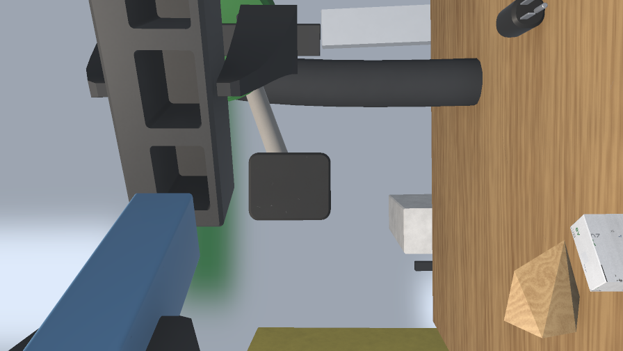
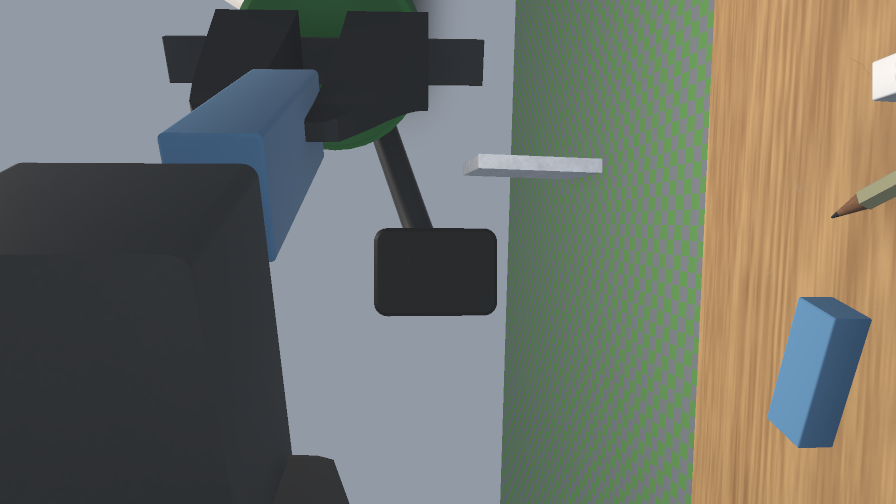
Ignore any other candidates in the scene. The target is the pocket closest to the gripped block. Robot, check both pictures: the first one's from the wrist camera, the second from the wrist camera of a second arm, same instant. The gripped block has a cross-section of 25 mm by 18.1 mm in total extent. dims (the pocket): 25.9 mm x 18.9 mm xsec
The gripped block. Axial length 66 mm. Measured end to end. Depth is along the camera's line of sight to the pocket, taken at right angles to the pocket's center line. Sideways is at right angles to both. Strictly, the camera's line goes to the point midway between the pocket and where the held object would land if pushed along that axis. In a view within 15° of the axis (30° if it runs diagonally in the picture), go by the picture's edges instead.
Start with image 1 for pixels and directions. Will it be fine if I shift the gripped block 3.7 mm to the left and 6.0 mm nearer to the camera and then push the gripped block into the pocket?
Yes. It's already straight, so go ahead.
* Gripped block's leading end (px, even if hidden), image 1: [168, 226]
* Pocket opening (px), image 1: [181, 179]
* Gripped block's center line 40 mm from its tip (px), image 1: [123, 316]
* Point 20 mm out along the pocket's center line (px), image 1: [165, 207]
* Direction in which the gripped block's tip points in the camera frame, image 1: [-0.02, -0.44, 0.90]
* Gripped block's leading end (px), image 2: [218, 201]
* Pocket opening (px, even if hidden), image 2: [187, 289]
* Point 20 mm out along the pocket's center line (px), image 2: [223, 237]
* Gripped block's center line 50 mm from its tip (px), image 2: [276, 130]
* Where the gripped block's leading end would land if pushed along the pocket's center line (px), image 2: [180, 249]
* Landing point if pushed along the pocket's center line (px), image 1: [183, 196]
